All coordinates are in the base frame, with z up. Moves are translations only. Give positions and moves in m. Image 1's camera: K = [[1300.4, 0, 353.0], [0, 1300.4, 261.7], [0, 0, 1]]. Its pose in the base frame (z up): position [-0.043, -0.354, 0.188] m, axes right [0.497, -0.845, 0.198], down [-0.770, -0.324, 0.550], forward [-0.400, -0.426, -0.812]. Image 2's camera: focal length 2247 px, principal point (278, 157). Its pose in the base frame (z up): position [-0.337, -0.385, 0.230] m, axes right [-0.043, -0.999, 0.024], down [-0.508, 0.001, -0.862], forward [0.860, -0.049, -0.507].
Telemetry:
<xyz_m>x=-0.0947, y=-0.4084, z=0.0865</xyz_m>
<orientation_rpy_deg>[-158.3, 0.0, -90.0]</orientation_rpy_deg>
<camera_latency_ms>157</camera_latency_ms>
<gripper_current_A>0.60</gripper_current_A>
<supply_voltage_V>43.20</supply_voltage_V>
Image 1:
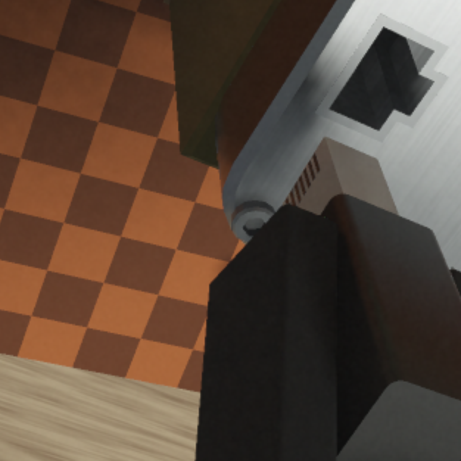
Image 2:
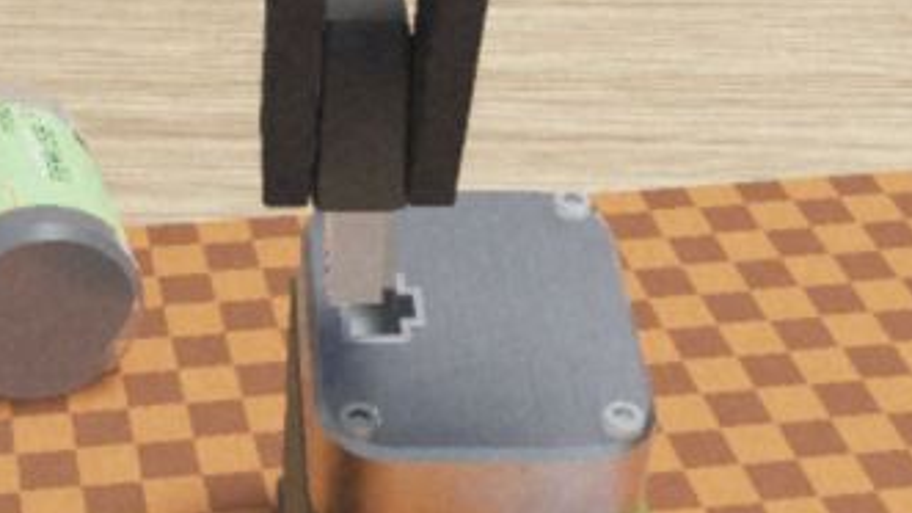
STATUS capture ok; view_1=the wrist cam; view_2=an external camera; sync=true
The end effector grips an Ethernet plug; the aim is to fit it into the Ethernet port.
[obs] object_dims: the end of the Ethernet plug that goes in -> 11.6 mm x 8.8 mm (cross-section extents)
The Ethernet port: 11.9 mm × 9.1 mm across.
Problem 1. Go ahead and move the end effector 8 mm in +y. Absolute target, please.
x=-0.0947, y=-0.4004, z=0.0865

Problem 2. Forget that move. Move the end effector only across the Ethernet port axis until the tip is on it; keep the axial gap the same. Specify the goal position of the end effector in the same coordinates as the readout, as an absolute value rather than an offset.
x=-0.0859, y=-0.4125, z=0.0875
